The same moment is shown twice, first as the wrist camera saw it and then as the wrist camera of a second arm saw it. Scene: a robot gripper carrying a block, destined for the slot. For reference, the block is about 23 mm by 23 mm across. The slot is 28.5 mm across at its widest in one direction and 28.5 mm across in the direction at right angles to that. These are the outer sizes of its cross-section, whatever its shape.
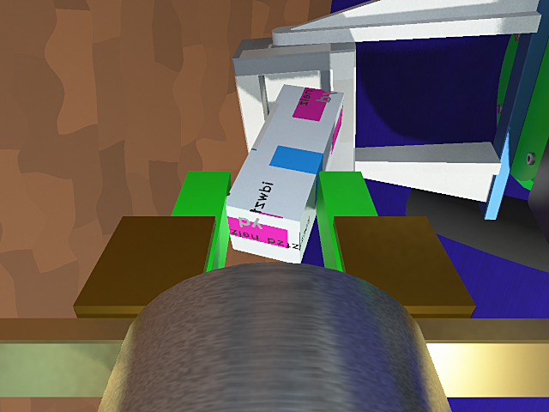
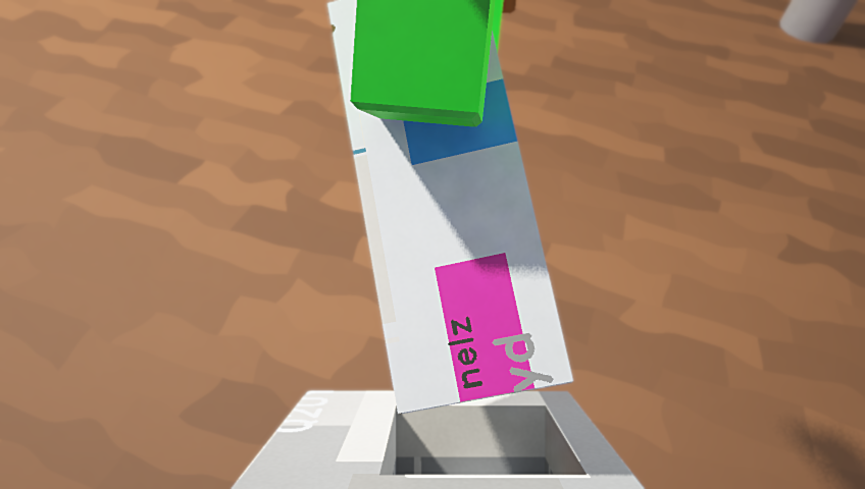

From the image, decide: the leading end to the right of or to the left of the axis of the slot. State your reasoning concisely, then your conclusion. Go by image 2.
Leading end at [487, 390], slot at [475, 434]
Gap along the axis ≈ 9.6 mm
Pushed straight in, it lands at [487, 453]
Its miss has a component of 11.6 px right
Scale that way ≈ 6.39 px/mm
Offset = 11.6 / 6.39 = 1.8 mm
=> right

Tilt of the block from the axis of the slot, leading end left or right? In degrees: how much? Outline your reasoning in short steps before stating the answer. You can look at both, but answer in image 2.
Leading end at [487, 390]
30 mm back along its center line: [449, 200]
If it were straight, that would be at [488, 189]
The difference has a component of 40.3 px left
At about 6.53 px/mm, that's 40.3 / 6.53 = 6.2 mm
Its tail end leans asin(6.2 / 30) = 12° that way, so its leading end points right
=> right, 12°

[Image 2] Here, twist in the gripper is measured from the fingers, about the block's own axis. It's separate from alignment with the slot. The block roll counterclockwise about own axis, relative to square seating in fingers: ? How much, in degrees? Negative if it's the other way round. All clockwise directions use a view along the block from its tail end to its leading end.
3

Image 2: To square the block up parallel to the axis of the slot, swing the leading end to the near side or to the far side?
far side

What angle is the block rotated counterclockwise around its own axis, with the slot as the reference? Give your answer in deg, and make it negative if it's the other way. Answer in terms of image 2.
-6

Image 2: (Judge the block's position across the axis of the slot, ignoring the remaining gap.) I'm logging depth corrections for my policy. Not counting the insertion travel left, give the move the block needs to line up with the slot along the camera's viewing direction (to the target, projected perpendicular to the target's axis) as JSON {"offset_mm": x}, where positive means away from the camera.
{"offset_mm": 7.0}

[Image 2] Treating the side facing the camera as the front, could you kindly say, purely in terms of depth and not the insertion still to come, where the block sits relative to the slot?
In front of it
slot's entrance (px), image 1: [296, 106]
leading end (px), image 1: [312, 113]
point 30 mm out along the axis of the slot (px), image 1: [291, 143]
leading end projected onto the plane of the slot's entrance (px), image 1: [313, 102]

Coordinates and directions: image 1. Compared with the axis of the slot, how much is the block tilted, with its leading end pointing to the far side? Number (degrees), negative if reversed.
-13
